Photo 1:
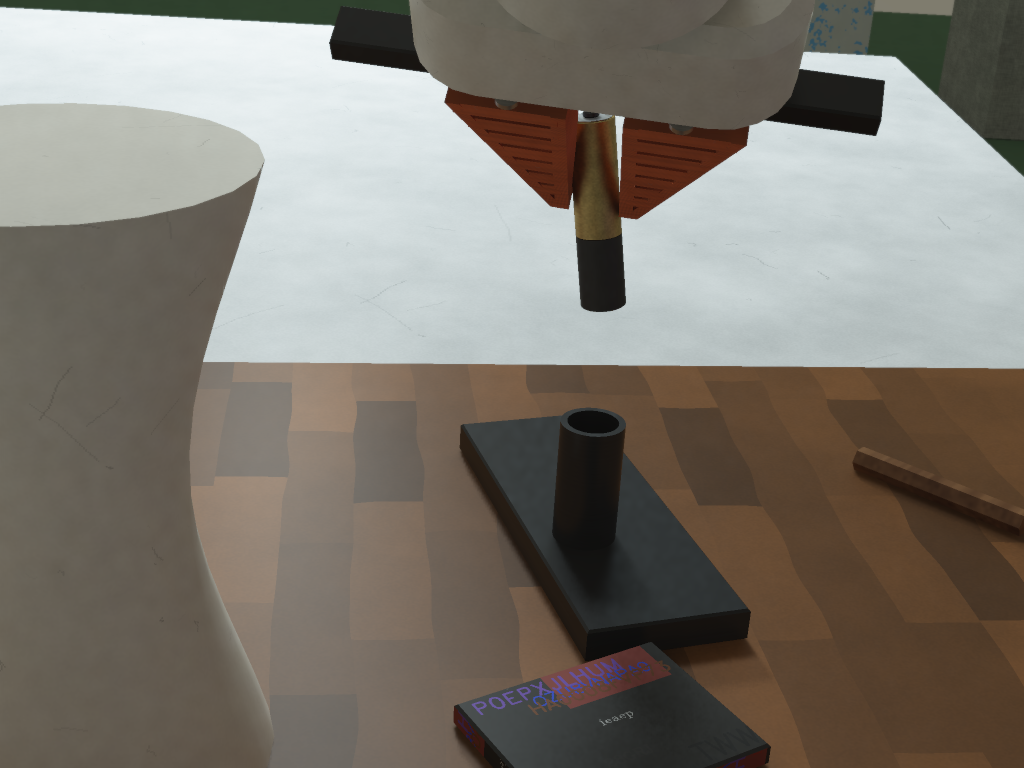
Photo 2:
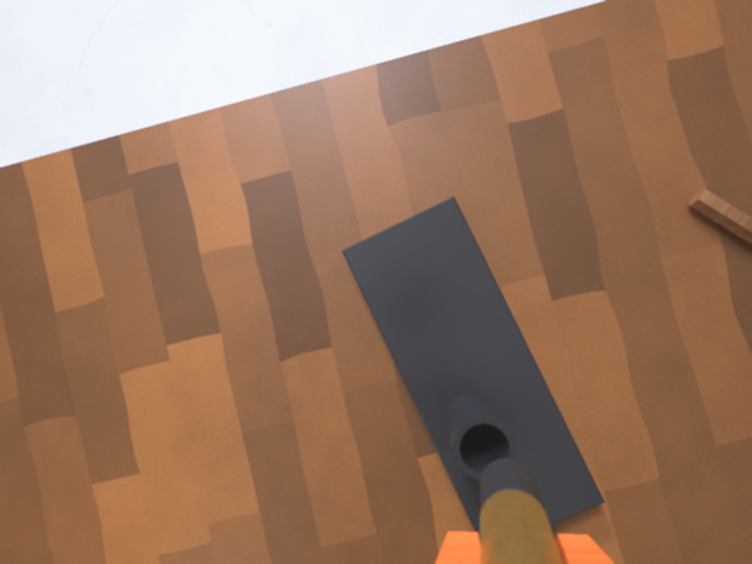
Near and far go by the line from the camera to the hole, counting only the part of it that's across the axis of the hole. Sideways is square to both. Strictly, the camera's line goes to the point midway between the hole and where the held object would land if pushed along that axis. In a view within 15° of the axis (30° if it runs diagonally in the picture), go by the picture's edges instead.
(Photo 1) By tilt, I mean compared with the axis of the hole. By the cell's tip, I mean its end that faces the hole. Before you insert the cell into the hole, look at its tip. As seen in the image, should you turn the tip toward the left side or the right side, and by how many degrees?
The left side, 8 degrees
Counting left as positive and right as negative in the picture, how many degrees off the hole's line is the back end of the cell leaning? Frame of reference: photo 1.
8°
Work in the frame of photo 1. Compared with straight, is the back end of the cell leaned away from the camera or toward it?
Away from the camera
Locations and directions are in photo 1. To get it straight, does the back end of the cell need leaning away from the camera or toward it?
Toward the camera
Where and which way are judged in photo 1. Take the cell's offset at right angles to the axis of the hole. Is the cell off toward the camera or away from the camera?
away from the camera
